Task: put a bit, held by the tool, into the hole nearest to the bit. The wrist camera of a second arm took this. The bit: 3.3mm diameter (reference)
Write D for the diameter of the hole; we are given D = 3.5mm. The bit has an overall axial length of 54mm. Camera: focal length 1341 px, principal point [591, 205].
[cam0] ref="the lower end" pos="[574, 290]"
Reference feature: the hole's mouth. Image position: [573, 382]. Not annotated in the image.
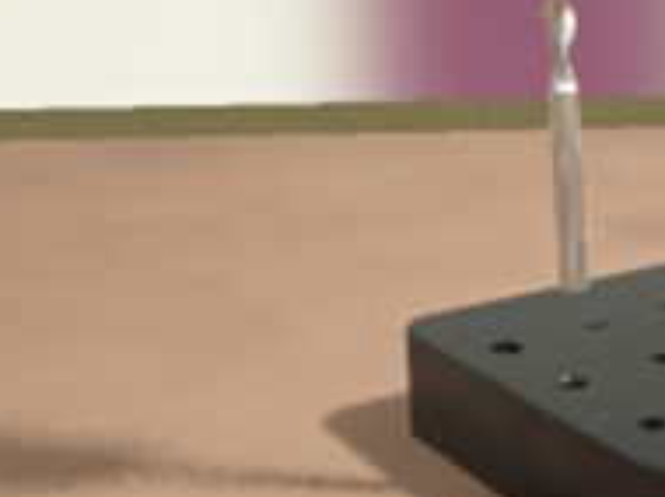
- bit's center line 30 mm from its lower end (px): [559, 32]
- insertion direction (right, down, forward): [0.01, 0.97, 0.24]

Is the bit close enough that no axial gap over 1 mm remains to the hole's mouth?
no
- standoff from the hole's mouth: 11.8 mm
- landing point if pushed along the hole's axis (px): [576, 386]

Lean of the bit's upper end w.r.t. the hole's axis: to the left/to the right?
left
